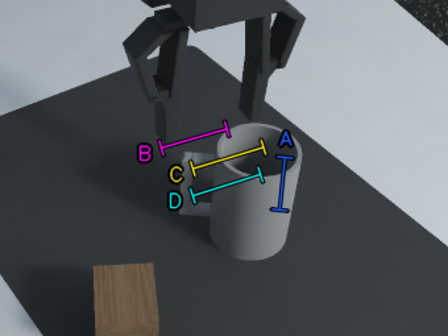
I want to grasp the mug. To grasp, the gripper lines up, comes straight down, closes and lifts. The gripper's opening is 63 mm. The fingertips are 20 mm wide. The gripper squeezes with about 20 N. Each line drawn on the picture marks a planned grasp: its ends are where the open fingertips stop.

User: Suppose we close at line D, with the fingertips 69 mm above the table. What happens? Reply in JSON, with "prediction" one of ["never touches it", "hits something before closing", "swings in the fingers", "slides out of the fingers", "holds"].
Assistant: {"prediction": "holds"}
